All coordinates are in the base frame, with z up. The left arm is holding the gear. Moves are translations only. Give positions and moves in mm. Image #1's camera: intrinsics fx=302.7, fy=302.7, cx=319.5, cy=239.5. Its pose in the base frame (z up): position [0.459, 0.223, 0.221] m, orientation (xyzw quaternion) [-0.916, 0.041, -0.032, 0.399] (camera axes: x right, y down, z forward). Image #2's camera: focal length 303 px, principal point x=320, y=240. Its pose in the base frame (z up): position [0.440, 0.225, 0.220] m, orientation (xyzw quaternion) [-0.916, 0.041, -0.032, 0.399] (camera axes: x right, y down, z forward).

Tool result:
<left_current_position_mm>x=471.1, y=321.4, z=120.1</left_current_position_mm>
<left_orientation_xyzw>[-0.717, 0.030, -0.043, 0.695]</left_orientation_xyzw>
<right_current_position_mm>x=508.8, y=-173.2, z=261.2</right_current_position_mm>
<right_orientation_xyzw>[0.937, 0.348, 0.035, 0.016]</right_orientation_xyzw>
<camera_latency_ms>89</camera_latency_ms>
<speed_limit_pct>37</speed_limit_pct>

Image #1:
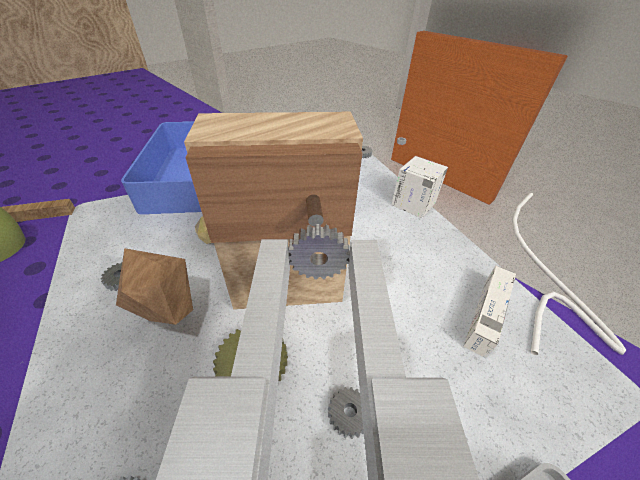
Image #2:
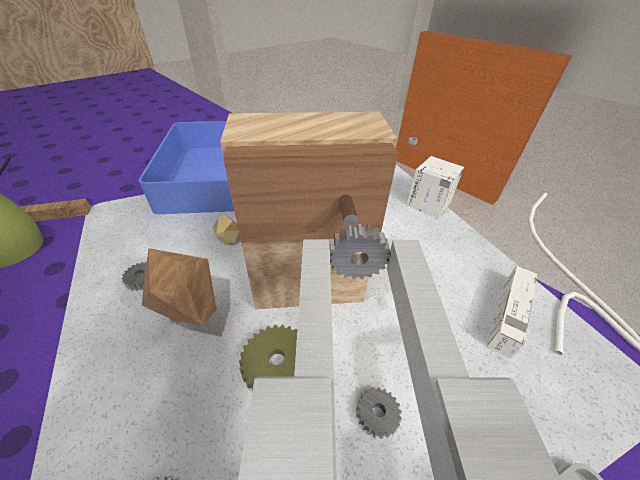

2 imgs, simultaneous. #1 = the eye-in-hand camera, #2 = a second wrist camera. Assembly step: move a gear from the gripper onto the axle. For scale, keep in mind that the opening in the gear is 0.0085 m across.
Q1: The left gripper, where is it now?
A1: x=471.1, y=321.4, z=120.1
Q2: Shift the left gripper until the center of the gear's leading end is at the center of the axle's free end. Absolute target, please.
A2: x=471.6, y=342.8, z=119.3
